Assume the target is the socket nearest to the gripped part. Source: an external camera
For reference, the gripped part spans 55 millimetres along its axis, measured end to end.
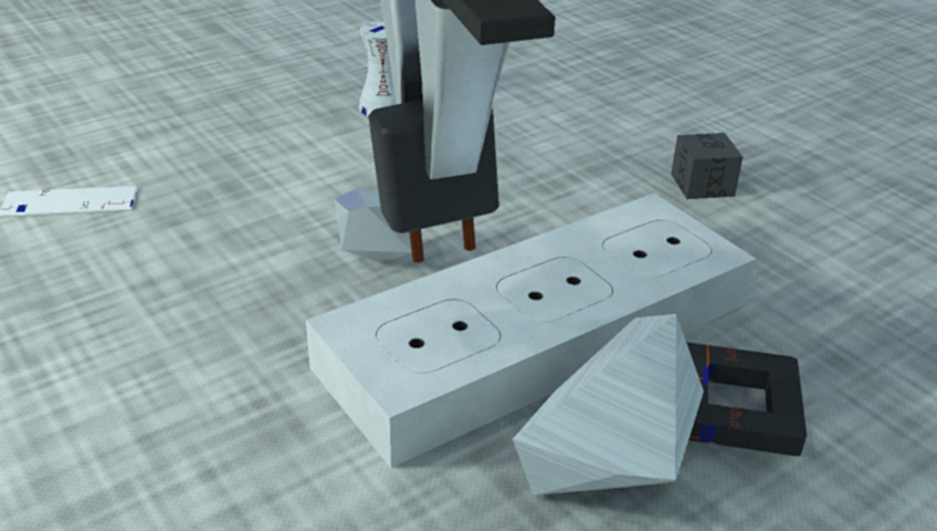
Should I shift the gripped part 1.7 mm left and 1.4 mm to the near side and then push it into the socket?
Not yet. Tilt the gripped part's top 6° right and 4° to the near side, pivoting on its tip. Roll it 15° counterclockwise, as seen from its top. Then make that move, and guide it straight in.
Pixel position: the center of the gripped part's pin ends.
[444, 254]
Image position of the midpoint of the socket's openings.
[438, 334]
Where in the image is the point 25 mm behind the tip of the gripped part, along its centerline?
[438, 191]
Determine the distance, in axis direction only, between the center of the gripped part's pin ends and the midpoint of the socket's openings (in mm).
34.7 mm
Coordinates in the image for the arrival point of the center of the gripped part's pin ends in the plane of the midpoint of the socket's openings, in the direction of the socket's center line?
[443, 332]
